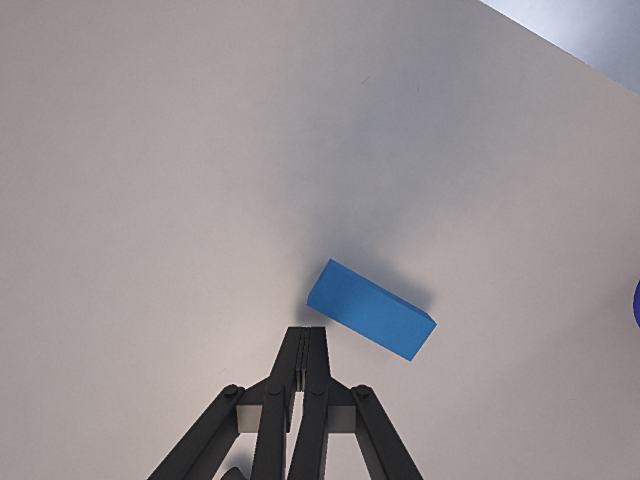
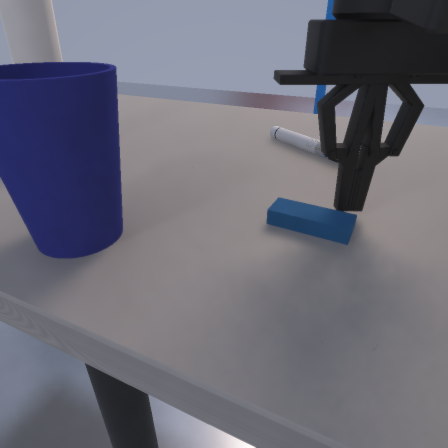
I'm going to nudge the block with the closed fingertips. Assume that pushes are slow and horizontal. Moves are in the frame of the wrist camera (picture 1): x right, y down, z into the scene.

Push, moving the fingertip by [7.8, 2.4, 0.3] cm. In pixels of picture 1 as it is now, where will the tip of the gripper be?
[452, 377]

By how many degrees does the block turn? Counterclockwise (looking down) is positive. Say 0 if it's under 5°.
0

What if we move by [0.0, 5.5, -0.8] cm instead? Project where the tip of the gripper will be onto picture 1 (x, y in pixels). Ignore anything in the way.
[306, 451]

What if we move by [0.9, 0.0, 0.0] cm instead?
[324, 335]
